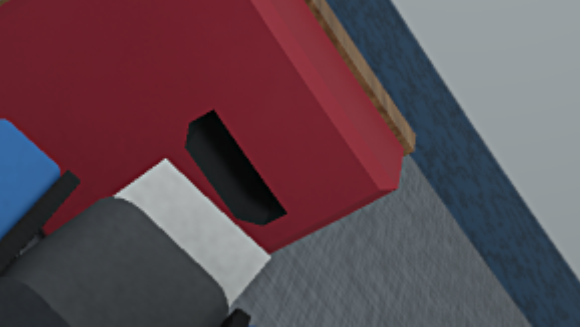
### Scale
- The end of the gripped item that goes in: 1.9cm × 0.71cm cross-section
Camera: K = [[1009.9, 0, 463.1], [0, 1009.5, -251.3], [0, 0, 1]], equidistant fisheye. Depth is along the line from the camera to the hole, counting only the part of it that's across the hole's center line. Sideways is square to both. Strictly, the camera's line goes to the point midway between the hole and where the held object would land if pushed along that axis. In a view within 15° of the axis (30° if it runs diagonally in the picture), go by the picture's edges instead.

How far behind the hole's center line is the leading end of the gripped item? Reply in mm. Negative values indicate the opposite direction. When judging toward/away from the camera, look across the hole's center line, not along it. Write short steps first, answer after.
Tip at [203, 223], hole at [230, 173]
Gap along the axis ≈ 16.8 mm
Pushed straight in, it lands at [230, 174]
Its miss has a component of 0.7 px away from the viewer
Scale that way ≈ 5.8 px/mm
Offset = 0.7 / 5.8 = 0.1 mm
So: 0.1
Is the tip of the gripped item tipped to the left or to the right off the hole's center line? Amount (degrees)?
right, 10°
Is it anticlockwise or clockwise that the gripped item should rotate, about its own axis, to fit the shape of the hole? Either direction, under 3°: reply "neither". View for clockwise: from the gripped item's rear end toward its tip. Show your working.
Across its tip, its midline runs from [152, 173] to [256, 271]
Matched to the hole, that would run from [166, 163] to [242, 281]
So it's rolled about 17° anticlockwise
So: clockwise
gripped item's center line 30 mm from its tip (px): [95, 322]
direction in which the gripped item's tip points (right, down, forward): [0.16, 0.05, 0.99]
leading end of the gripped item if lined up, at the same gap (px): [203, 222]
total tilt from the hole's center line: 10°
